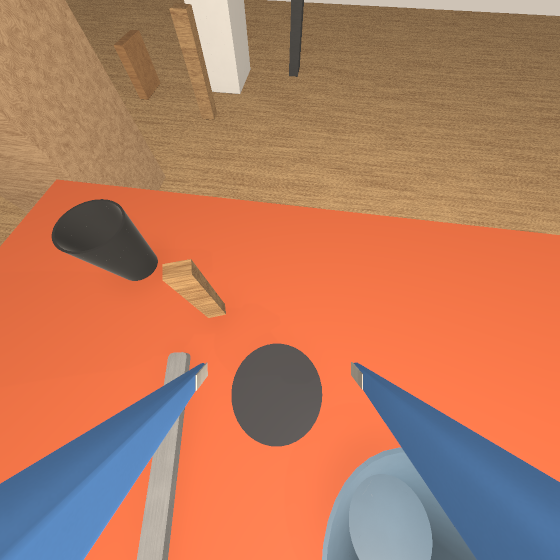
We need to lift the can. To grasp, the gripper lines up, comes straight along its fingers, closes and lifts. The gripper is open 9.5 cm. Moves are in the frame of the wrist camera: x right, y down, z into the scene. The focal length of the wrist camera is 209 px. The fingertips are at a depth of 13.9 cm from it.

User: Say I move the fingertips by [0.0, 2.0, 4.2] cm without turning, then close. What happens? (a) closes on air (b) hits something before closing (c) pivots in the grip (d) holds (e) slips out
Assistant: d
